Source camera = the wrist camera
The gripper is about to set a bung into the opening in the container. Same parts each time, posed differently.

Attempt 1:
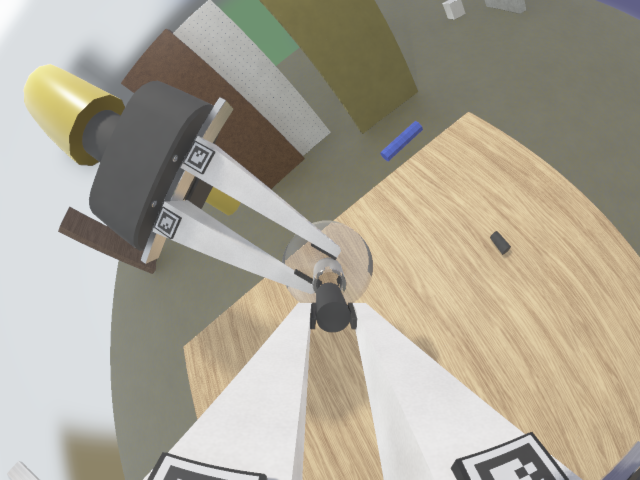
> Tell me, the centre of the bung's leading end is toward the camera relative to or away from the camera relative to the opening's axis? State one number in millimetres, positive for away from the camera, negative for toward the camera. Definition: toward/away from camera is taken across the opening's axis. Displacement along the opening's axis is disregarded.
3

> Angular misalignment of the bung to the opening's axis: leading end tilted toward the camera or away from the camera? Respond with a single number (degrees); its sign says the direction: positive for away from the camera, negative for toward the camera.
-3

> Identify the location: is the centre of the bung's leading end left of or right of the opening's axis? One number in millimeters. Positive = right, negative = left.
-1
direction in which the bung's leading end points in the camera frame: [-0.04, -0.22, 0.98]
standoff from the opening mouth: 7 mm

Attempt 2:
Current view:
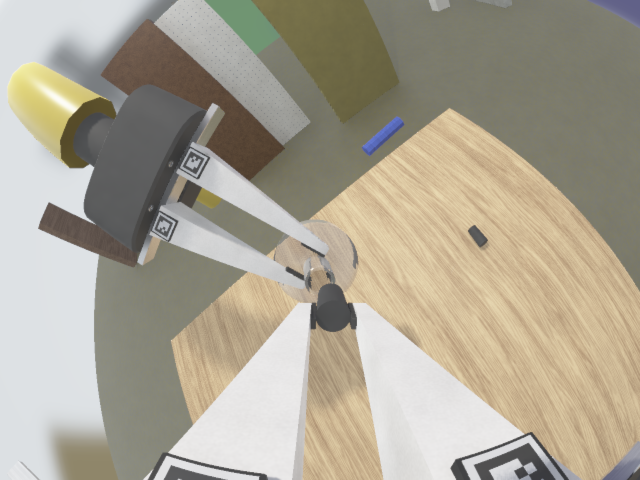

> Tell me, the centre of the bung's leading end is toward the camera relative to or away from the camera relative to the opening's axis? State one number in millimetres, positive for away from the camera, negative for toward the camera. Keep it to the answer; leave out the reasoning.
1

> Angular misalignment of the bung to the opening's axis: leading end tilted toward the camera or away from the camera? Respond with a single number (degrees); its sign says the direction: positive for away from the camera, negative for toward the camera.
4

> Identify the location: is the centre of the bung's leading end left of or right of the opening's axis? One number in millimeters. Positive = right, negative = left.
4
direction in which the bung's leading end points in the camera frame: [0.01, -0.18, 0.98]
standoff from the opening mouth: 23 mm

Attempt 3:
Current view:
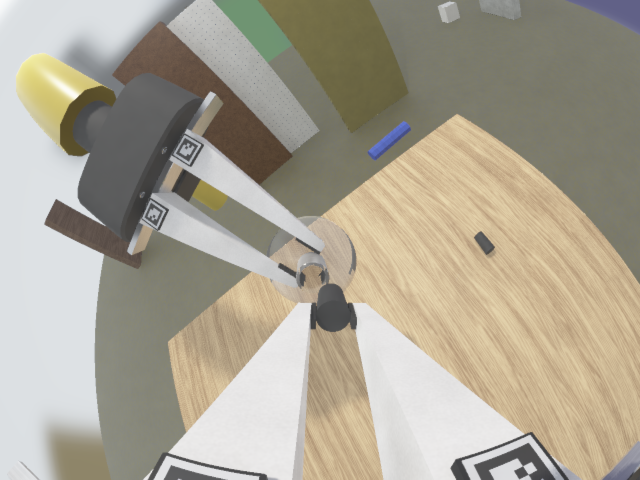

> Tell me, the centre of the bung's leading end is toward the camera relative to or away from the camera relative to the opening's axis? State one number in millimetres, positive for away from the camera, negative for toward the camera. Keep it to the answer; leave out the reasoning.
9

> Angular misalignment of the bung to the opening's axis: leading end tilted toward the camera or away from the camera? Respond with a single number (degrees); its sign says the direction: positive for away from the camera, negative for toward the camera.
1

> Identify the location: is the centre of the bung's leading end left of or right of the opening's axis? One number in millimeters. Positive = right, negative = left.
9
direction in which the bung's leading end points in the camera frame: [0.01, -0.18, 0.98]
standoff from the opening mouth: 11 mm

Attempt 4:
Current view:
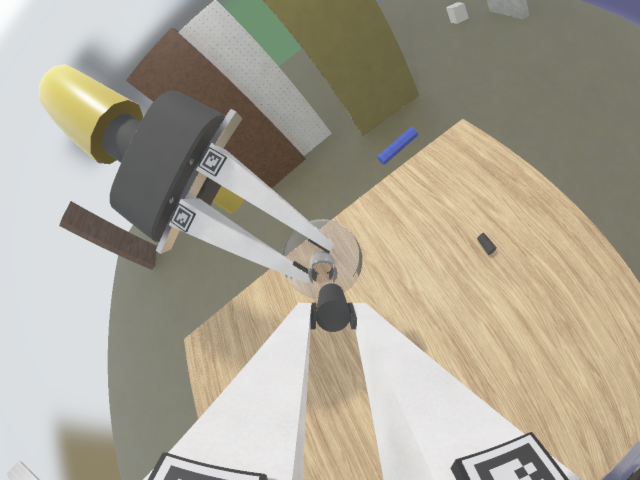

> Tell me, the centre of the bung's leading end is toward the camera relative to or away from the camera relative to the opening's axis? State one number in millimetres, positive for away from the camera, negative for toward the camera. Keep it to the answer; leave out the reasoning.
3

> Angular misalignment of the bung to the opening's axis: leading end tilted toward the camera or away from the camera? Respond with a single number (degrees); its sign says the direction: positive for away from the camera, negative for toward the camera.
0

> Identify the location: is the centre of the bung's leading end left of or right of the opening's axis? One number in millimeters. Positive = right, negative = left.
4
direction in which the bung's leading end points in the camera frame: [0.02, -0.18, 0.98]

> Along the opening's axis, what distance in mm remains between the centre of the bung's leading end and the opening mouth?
Unclear from this far: roughly 20 to 39 mm. A closer look would help.

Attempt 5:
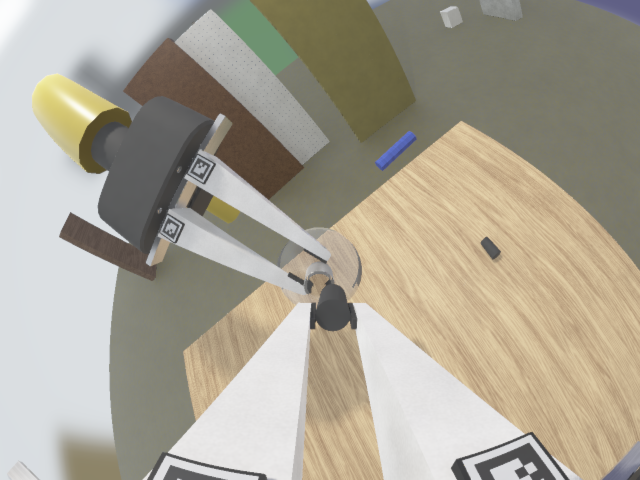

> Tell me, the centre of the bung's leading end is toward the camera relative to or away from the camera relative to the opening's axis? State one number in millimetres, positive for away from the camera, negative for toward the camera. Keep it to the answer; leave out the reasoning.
1

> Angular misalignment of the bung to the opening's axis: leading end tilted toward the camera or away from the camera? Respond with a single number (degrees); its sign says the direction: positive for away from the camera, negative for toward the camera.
0

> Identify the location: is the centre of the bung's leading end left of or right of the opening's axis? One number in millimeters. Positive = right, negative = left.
8
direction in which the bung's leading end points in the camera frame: [0.06, -0.14, 0.99]
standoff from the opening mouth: 21 mm

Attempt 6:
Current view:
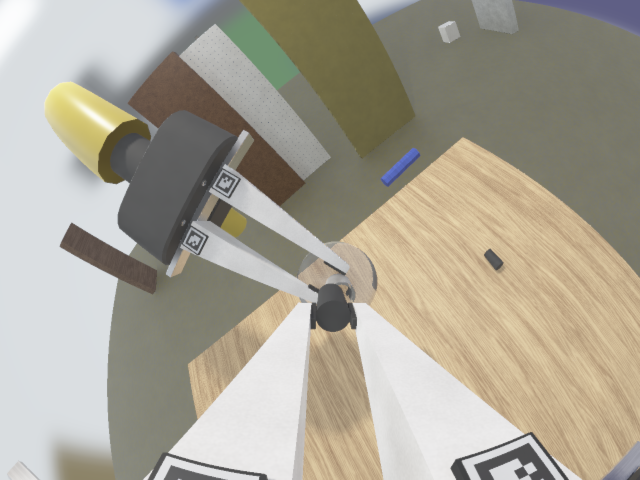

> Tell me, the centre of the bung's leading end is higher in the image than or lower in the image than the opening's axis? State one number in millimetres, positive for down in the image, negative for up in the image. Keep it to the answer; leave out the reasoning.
-9

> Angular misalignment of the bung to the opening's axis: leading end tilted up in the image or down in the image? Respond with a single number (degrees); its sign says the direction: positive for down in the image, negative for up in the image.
-5

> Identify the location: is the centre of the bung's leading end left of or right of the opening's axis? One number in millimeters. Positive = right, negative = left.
-9
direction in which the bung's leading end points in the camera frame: [0.01, -0.18, 0.98]
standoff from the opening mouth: 29 mm

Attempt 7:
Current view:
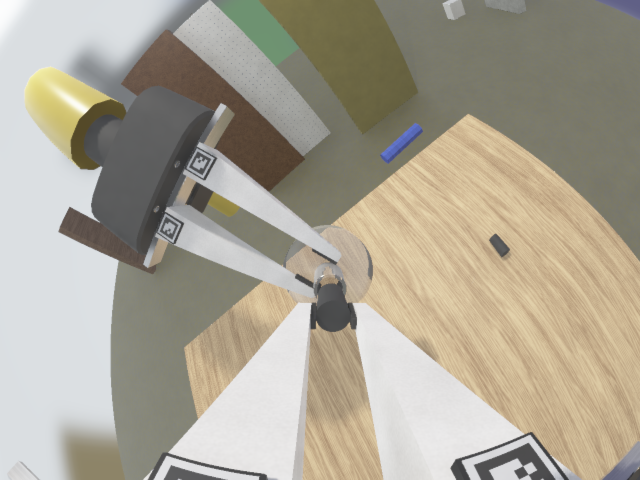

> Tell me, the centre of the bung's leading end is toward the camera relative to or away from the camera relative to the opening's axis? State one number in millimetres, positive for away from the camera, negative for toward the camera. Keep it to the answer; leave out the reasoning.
0

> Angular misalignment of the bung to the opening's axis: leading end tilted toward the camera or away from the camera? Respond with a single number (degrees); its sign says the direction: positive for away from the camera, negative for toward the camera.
0

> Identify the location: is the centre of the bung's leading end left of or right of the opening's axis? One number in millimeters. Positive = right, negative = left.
0
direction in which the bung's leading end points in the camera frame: [0.01, -0.18, 0.98]
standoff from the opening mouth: 9 mm

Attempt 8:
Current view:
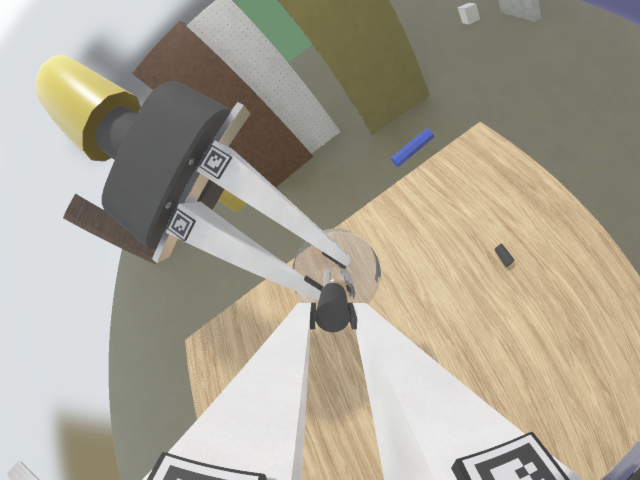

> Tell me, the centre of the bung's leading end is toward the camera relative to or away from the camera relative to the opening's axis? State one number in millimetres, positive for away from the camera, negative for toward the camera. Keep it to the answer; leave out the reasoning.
-4

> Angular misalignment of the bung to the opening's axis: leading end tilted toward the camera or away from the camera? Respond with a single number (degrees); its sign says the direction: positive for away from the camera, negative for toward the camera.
-1

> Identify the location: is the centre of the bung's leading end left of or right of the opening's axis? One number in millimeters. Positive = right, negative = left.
-4
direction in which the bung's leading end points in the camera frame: [0.07, -0.20, 0.98]
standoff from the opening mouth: 11 mm
